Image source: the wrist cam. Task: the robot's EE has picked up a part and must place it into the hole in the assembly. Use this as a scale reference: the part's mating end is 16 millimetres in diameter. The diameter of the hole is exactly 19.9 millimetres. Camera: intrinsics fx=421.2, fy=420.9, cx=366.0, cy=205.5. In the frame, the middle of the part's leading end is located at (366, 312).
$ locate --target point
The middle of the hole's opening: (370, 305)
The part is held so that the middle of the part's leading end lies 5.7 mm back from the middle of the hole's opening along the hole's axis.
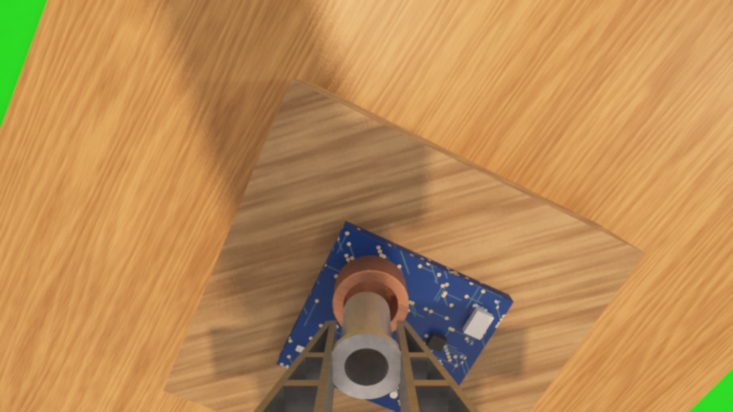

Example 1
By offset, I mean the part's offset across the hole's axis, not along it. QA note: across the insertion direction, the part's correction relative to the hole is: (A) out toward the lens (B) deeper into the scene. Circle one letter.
B

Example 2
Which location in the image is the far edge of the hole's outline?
(370, 329)

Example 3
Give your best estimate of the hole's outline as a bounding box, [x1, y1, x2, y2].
[343, 280, 398, 329]

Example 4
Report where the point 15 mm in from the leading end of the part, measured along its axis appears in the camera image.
(366, 337)

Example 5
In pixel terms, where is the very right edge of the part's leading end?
(389, 312)

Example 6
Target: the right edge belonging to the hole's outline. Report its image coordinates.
(398, 305)

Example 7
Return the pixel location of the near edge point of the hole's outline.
(370, 280)

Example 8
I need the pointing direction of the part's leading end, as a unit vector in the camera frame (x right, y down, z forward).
[0.00, -0.28, 0.96]

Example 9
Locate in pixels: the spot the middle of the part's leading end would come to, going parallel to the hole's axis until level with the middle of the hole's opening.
(366, 304)

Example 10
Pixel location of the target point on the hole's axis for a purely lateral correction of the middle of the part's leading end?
(370, 314)

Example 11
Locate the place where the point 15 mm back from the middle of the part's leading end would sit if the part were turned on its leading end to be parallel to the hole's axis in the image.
(366, 337)

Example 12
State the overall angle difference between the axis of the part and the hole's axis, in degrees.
0
